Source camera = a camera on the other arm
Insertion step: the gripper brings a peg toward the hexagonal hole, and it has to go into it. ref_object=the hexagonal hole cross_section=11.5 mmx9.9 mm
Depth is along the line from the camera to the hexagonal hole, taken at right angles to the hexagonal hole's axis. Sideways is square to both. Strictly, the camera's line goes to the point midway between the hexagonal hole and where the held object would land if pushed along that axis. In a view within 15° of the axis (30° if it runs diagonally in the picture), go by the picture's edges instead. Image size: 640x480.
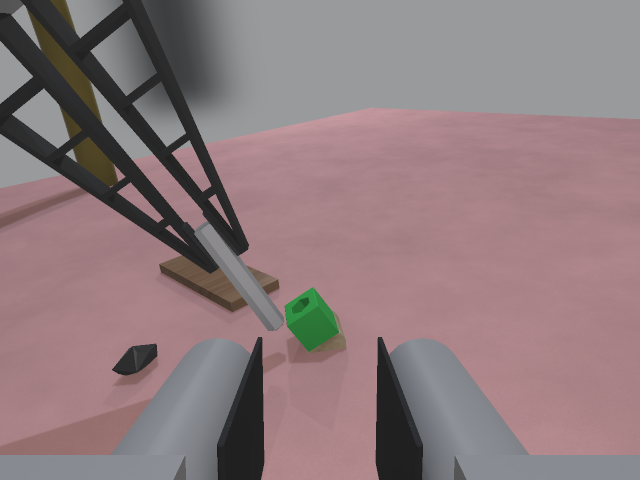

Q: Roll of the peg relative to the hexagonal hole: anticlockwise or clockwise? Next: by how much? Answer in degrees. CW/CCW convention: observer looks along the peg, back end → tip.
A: 6 deg clockwise

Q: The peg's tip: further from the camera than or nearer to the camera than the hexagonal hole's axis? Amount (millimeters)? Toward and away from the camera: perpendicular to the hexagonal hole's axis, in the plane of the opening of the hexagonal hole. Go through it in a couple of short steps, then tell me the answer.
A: Tip at (277, 325), hexagonal hole at (300, 305)
Gap along the axis ≈ 0.4 mm
Pushed straight in, it lands at (277, 325)
Its miss has a component of 0.6 px nearer to the camera
Scale that way ≈ 0.94 px/mm
Offset = 0.6 / 0.94 = 0.6 mm
Answer: 0.6 mm nearer
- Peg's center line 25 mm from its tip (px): (247, 286)
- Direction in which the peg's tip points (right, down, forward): [0.50, 0.78, 0.38]
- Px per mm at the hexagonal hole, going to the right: 2.1
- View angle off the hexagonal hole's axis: 63 deg
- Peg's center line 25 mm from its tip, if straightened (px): (245, 288)
